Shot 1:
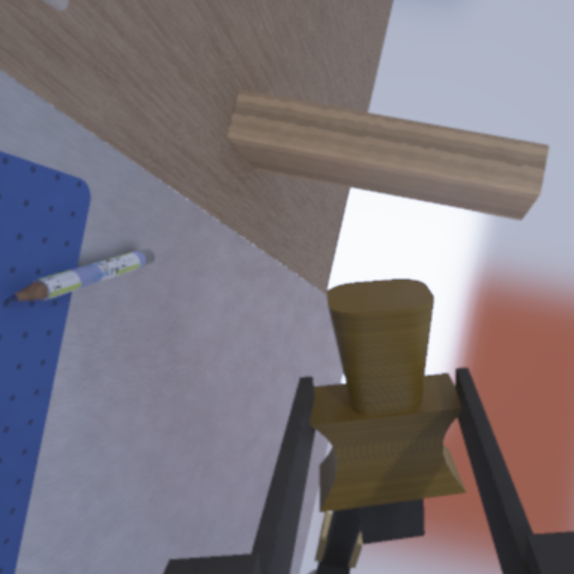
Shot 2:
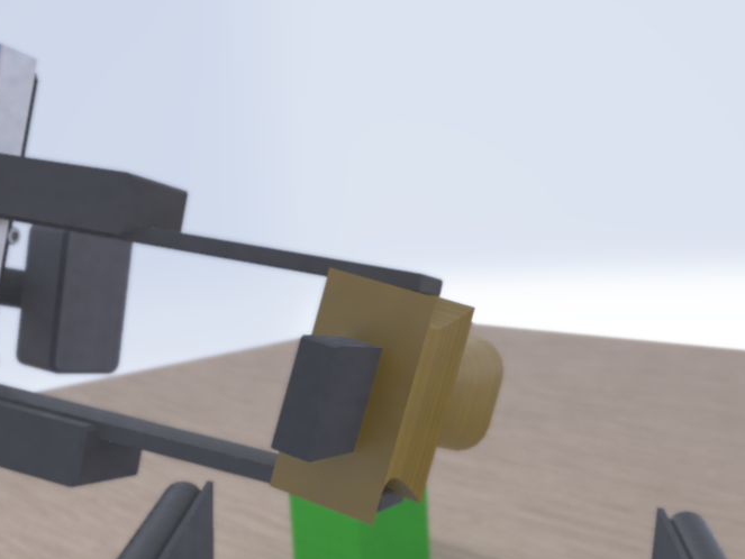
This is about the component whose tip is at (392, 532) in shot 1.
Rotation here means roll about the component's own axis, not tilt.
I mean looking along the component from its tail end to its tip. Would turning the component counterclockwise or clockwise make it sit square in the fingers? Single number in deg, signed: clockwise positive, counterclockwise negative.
6
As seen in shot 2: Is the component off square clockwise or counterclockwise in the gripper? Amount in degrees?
Clockwise, 6°
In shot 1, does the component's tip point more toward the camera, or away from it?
Away
